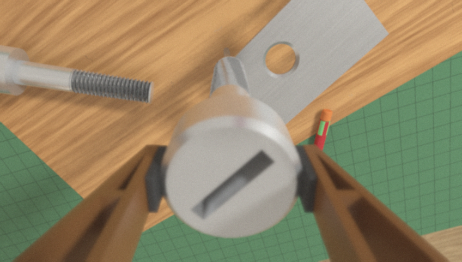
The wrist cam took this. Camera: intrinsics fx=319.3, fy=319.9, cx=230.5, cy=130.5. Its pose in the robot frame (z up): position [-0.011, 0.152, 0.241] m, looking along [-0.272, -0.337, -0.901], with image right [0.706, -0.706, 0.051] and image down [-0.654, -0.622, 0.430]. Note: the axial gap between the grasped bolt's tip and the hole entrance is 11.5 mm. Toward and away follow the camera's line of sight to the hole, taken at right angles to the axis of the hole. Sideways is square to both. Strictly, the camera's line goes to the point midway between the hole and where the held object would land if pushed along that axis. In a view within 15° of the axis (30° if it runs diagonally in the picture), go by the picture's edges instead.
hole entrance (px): (281, 60)
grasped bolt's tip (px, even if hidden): (229, 71)
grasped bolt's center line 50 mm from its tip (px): (230, 96)
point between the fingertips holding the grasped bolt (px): (230, 160)
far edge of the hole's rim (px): (287, 73)
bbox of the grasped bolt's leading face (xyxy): [215, 57, 244, 85]
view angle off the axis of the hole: 17.5°
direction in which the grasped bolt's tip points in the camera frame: [-0.01, -0.41, 0.91]
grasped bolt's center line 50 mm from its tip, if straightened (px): (234, 99)
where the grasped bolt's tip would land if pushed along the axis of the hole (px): (228, 67)
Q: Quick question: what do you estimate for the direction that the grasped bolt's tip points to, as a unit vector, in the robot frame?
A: [0.01, -0.05, -1.00]
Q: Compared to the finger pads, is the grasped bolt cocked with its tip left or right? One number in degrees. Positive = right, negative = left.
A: -0.4
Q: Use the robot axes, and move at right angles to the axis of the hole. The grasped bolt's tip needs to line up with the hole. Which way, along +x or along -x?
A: +x
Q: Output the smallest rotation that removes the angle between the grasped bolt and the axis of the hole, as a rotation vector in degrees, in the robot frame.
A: [3, 1, 0]
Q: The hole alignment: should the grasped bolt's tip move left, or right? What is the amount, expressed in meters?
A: right, 0.0323 m
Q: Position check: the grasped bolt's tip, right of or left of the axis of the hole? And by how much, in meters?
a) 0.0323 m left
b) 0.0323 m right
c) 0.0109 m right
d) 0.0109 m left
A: a
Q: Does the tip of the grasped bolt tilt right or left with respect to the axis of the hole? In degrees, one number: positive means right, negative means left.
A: 1.5
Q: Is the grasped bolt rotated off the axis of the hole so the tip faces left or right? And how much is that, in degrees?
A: right, 1.5°
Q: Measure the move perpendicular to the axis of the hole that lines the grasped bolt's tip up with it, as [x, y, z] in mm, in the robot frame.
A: [27.2, -21.4, 0.0]
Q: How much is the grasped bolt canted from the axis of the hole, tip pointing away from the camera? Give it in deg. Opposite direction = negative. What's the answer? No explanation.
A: 2.6
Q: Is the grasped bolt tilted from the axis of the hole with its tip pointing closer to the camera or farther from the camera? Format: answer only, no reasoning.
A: farther
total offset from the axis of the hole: 0.0346 m
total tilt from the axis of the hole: 3.0°
